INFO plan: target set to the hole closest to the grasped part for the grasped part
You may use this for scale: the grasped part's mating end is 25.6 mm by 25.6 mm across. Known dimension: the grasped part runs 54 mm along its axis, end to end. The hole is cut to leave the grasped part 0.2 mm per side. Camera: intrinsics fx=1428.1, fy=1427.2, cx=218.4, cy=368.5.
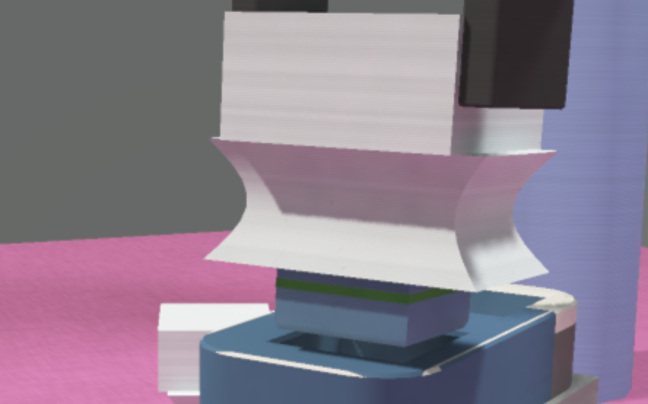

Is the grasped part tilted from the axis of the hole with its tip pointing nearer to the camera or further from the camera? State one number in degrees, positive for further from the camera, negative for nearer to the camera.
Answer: -3

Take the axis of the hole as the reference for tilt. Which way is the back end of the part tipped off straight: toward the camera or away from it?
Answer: The back end is tipped away from the camera.

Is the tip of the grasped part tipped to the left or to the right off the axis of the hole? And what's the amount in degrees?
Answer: 1° left

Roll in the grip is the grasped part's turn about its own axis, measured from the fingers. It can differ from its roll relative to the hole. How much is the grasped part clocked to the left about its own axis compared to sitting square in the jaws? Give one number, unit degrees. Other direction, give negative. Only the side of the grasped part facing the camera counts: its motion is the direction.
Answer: -19

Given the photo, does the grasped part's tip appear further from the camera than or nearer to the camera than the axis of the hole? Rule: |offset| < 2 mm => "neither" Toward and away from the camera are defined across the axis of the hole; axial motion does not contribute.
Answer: Nearer

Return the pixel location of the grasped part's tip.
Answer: [372, 328]

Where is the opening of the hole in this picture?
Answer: [369, 337]

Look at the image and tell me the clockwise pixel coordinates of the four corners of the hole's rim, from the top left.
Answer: [272, 341], [341, 315], [464, 333], [401, 361]

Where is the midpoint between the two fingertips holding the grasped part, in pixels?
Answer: [383, 100]

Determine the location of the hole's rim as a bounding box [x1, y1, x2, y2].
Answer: [272, 315, 464, 361]

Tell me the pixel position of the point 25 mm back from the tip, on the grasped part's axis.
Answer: [380, 187]

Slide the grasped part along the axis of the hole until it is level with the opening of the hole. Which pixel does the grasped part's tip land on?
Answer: [371, 346]
